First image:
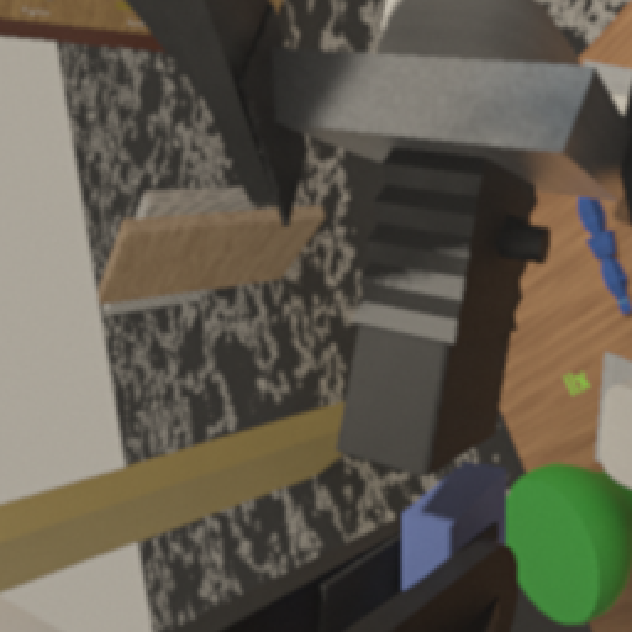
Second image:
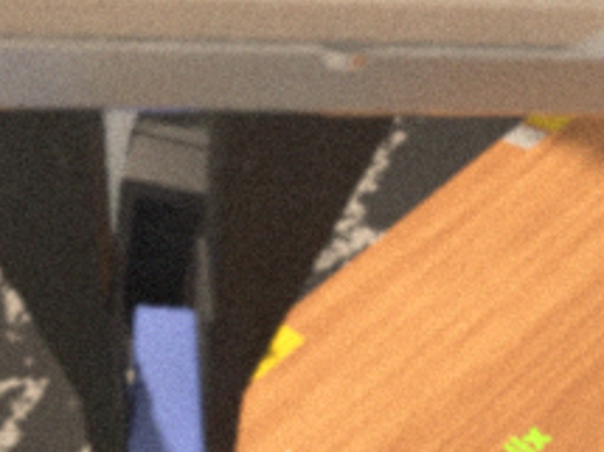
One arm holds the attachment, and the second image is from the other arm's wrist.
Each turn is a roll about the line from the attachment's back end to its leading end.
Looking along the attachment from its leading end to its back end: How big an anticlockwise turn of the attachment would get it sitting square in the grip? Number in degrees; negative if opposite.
-22
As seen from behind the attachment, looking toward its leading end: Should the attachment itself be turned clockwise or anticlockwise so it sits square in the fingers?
Anticlockwise
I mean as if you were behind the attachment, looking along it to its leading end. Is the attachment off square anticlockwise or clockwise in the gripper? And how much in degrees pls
Clockwise, 22°
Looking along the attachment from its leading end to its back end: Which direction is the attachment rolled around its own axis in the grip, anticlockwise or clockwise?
Anticlockwise
